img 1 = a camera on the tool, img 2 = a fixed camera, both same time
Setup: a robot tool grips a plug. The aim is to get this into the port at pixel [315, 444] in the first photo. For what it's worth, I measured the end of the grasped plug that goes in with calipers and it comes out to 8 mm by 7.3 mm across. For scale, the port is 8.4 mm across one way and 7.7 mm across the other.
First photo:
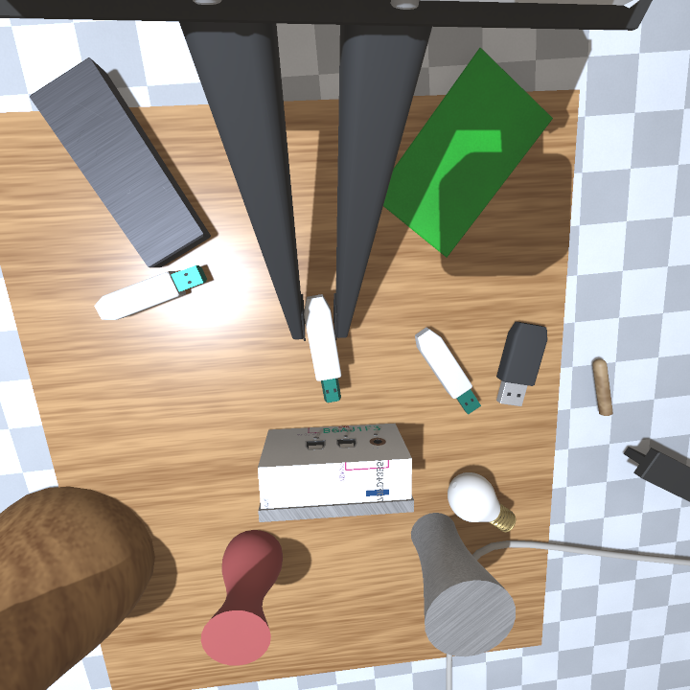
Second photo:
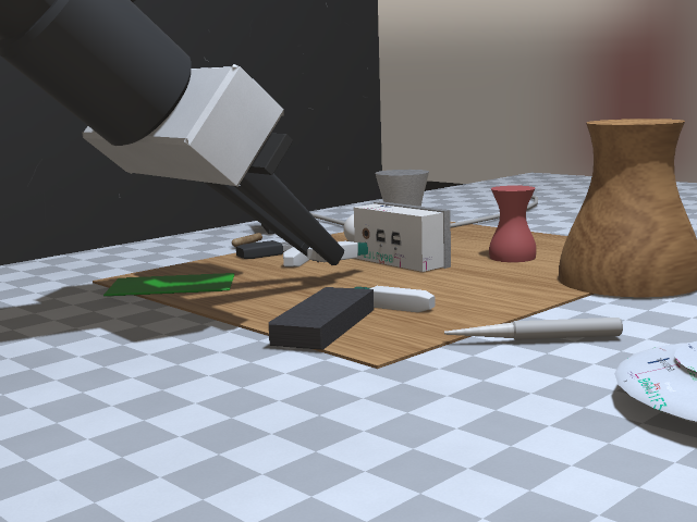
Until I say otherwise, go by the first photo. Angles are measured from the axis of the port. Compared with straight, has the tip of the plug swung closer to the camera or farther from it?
farther
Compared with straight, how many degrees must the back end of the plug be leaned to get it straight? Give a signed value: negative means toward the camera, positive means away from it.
+5°
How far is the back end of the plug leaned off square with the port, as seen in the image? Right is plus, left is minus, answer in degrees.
-8°
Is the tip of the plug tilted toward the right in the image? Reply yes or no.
yes
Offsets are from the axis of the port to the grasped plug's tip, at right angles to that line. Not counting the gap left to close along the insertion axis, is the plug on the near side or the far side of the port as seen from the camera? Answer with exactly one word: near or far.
far
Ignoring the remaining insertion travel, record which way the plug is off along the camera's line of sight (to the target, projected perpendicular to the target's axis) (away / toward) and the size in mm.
Away, 4.5 mm
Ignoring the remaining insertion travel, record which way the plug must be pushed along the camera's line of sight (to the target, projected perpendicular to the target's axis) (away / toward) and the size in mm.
Toward, 4.5 mm
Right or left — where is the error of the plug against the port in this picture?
Right
